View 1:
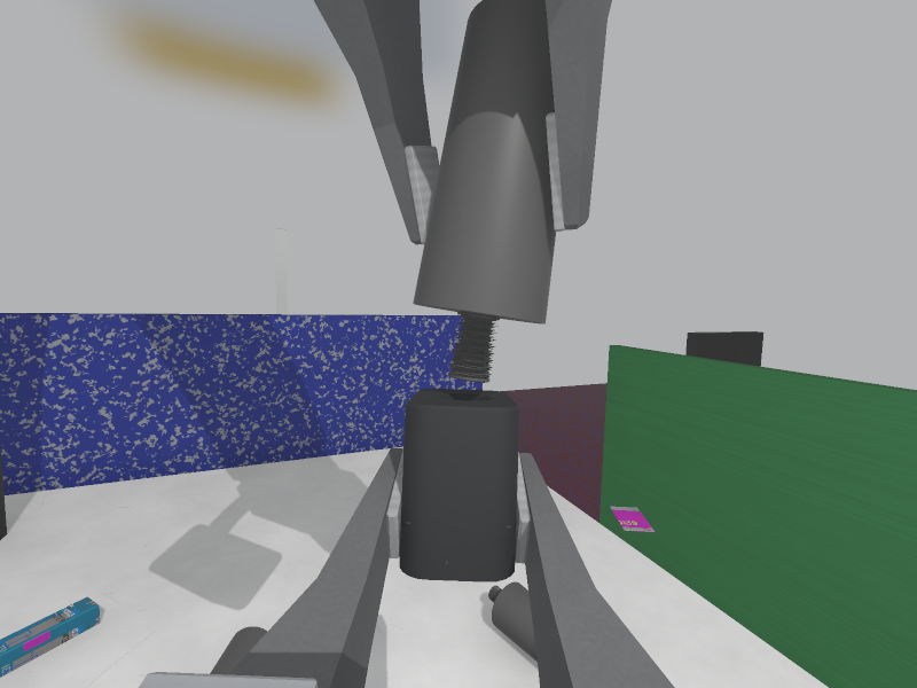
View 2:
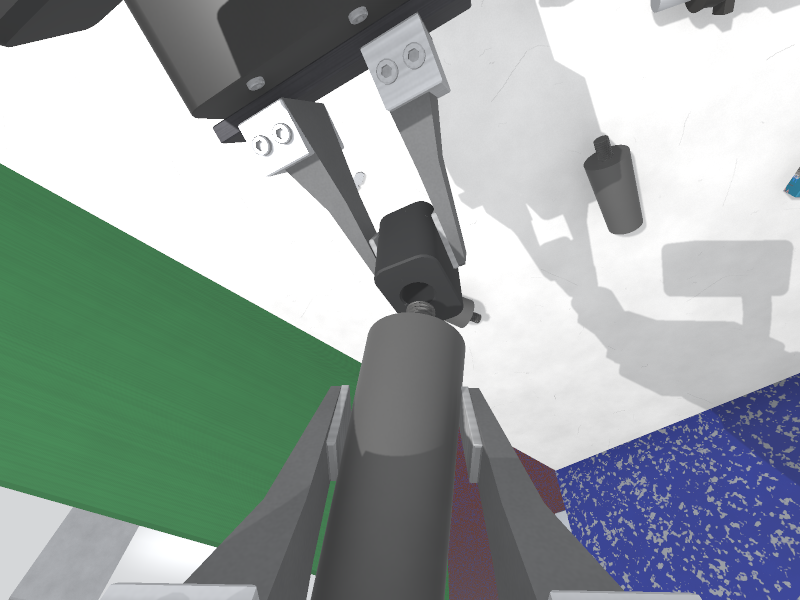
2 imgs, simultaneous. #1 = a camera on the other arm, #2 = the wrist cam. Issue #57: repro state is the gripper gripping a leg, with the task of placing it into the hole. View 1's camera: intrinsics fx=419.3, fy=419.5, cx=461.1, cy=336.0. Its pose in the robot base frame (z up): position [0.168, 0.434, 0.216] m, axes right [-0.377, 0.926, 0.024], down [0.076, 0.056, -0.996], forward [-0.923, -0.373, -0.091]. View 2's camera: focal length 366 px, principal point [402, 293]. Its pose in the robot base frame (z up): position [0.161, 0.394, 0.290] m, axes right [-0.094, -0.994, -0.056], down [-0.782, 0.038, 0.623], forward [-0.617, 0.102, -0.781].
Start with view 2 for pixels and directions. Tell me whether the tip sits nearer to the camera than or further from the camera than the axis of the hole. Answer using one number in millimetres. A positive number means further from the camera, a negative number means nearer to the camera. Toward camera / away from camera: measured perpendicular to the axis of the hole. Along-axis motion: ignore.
3.2
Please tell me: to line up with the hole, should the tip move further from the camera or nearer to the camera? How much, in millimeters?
Nearer, 3.2 mm
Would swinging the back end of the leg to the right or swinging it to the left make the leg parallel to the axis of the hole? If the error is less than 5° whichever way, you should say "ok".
Right
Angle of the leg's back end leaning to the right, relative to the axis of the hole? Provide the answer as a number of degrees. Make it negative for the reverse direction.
-8
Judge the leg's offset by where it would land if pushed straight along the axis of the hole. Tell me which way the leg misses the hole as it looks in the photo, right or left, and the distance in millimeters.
Right, 0.8 millimeters
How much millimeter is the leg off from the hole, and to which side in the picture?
0.8 mm to the right
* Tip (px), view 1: [468, 378]
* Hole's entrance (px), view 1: [465, 396]
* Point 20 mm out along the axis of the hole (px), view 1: [469, 305]
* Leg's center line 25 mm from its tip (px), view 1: [485, 269]
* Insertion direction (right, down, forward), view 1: [-0.03, 1.00, -0.02]
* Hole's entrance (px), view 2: [418, 295]
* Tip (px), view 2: [421, 310]
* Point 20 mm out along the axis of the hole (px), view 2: [419, 343]
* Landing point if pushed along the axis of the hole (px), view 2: [420, 302]
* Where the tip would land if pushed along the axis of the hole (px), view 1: [468, 395]
